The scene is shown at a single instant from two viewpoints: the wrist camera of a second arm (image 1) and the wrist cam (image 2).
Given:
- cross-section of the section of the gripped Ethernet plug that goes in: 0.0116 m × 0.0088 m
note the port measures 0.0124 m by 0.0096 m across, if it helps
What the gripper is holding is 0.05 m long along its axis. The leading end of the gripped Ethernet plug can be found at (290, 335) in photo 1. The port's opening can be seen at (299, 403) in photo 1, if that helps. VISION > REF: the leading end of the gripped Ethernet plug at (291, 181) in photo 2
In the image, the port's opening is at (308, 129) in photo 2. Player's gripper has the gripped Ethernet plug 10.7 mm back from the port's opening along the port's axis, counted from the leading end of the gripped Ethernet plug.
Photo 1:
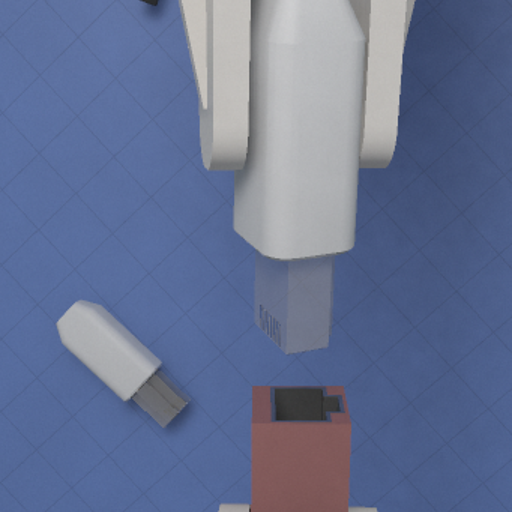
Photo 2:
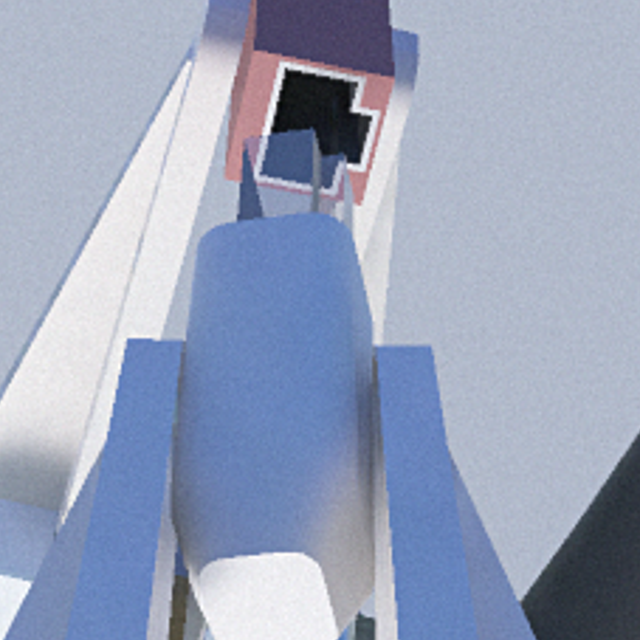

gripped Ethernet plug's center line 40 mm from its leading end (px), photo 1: (298, 61)
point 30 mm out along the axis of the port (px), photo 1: (303, 206)
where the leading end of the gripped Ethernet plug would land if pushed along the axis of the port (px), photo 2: (292, 125)
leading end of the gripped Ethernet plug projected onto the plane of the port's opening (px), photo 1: (289, 403)
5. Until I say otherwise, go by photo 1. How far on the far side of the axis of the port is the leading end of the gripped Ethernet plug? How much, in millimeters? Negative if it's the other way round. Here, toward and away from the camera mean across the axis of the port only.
0.0
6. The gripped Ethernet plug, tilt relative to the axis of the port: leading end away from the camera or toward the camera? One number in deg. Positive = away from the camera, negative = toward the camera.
7
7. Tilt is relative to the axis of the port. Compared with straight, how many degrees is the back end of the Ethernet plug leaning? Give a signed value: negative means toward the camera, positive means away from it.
-7°
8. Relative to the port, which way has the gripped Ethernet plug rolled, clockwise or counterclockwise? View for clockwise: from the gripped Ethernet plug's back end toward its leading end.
counterclockwise
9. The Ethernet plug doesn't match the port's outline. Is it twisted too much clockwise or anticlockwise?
anticlockwise
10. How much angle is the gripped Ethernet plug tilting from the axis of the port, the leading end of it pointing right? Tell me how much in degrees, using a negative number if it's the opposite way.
-1
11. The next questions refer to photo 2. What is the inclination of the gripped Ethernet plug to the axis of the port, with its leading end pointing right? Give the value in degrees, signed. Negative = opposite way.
1
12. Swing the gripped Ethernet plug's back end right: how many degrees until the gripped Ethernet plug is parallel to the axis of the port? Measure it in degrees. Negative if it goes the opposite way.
1
